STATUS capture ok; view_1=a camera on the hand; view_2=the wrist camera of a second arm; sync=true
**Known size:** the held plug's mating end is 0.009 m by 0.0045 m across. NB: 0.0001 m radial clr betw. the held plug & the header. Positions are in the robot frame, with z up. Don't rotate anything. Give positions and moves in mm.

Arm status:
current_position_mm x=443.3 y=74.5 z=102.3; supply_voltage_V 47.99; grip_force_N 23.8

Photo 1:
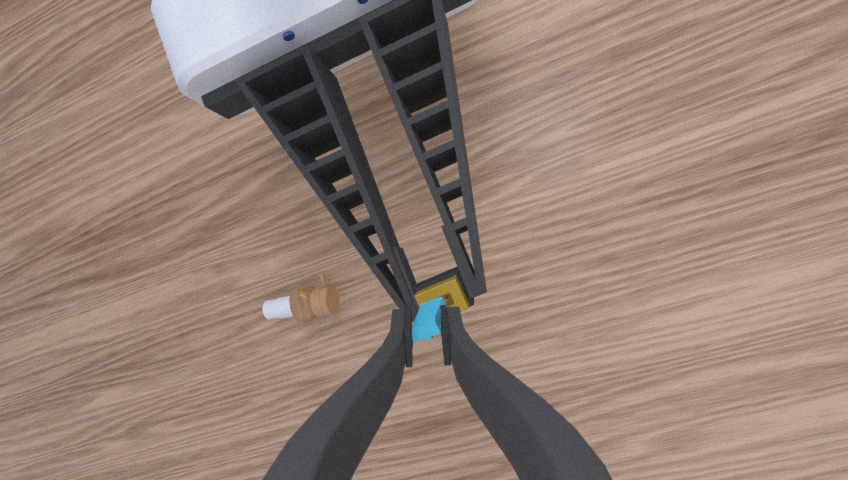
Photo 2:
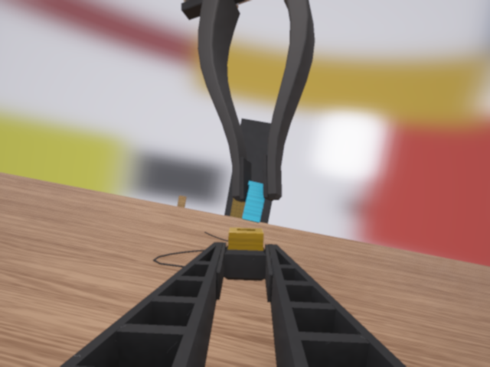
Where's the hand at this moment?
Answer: x=443.3 y=74.5 z=102.3

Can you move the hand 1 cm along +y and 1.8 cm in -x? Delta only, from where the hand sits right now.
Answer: x=-18.0 y=10.0 z=0.0
